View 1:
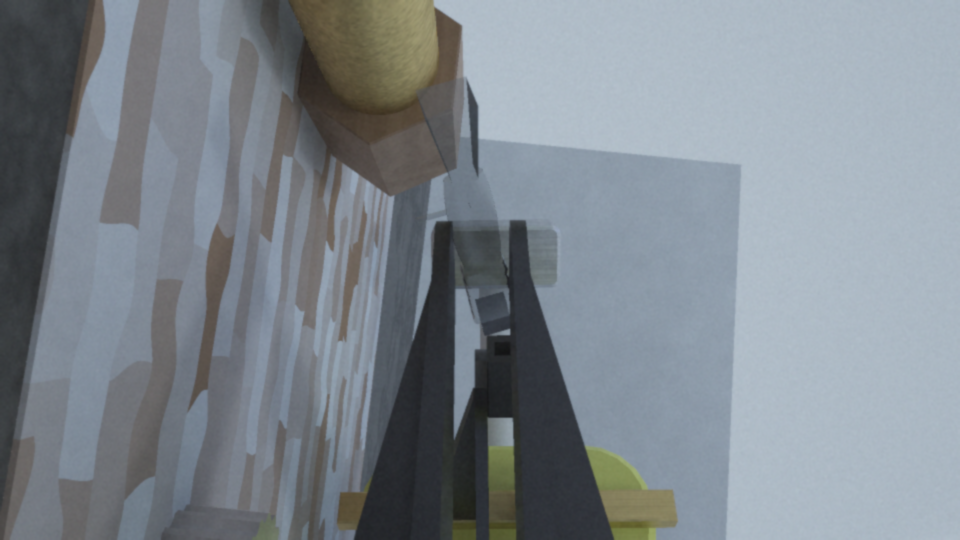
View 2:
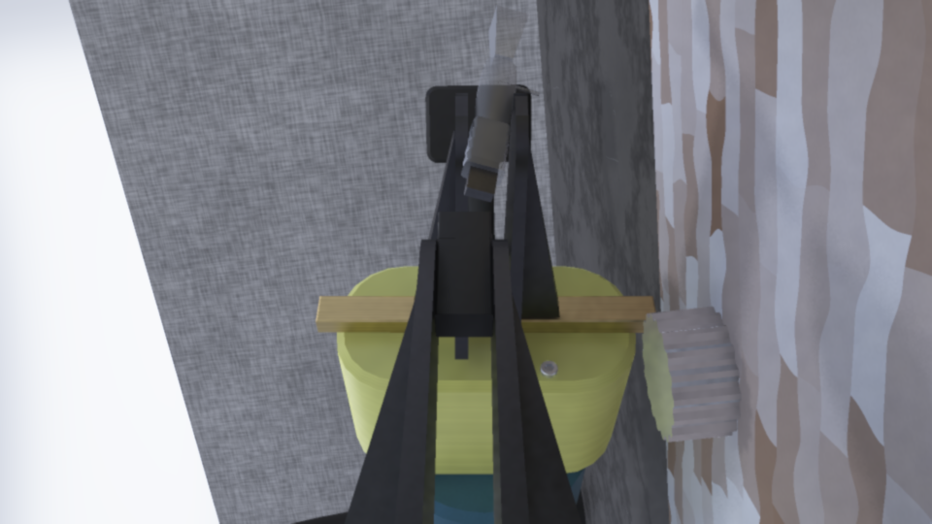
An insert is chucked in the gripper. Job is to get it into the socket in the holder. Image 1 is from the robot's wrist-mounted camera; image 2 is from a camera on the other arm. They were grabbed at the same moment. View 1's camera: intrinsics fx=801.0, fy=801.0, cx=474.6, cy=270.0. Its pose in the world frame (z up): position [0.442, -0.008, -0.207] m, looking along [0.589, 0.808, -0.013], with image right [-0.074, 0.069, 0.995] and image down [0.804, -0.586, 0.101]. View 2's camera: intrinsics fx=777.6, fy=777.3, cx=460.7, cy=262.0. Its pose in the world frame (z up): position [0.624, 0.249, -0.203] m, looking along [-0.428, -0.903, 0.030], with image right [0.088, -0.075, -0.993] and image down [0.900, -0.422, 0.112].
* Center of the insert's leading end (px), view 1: (496, 327)
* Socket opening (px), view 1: (510, 348)
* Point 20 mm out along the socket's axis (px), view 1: (511, 290)
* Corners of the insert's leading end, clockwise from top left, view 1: (481, 326), (508, 318), (512, 328), (484, 336)
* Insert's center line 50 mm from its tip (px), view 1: (454, 133)
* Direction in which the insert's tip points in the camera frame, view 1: [0.15, 0.65, 0.74]
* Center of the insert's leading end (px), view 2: (479, 194)
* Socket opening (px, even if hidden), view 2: (464, 223)
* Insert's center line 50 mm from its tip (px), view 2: (505, 40)
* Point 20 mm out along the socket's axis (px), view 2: (465, 153)
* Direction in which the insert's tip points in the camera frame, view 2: [-0.14, 0.78, -0.61]
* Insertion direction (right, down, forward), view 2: [-0.01, 0.76, -0.65]
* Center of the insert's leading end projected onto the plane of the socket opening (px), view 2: (479, 224)
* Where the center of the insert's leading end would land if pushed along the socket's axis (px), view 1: (496, 349)
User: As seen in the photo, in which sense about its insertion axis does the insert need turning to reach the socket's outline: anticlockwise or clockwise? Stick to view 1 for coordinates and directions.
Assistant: clockwise
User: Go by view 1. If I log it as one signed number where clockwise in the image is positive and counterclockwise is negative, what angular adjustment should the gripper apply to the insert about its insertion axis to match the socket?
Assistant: 13.8°
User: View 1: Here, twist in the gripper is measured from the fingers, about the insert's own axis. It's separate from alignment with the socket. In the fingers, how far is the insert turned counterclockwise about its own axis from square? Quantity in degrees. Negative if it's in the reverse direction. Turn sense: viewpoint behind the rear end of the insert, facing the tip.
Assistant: 13.6
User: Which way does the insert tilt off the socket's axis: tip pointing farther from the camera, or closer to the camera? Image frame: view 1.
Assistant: Closer
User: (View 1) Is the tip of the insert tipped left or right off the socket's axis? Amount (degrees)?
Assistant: Right, 7.7 degrees
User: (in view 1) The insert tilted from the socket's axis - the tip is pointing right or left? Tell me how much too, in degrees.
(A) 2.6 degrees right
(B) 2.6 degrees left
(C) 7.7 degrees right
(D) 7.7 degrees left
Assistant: C
